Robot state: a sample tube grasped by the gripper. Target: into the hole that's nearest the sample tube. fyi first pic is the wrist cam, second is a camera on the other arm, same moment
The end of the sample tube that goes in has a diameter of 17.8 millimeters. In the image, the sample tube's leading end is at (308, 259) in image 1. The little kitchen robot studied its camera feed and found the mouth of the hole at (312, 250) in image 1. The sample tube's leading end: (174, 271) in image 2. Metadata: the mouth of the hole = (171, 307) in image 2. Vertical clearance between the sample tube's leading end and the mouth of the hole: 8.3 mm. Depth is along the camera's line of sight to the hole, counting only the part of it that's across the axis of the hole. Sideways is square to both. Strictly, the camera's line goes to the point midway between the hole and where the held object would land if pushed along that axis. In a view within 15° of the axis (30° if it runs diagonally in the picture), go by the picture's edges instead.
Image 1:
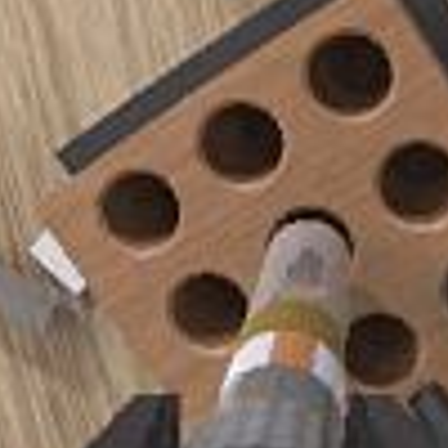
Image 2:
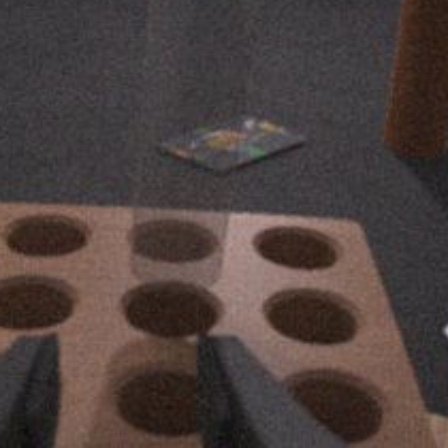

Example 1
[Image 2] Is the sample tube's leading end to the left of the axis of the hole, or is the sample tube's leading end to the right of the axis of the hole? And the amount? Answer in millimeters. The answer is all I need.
0.2 mm right
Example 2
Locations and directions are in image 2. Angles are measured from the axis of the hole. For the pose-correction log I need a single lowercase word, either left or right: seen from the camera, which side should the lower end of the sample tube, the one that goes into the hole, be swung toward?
right
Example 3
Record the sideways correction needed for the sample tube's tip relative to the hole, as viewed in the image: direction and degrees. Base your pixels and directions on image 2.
Right, 3°
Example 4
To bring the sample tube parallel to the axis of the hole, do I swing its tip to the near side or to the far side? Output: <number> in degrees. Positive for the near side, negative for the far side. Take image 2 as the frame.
2
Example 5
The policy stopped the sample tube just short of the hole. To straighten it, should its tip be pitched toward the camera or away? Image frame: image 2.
Its tip should be pitched toward the camera.
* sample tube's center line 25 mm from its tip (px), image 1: (302, 291)
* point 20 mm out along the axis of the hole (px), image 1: (302, 274)
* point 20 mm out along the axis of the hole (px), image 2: (176, 217)
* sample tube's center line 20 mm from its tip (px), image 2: (184, 178)
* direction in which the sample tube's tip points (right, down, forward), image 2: [-0.07, 0.79, 0.61]
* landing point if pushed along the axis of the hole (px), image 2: (172, 307)
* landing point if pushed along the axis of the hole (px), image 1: (312, 249)
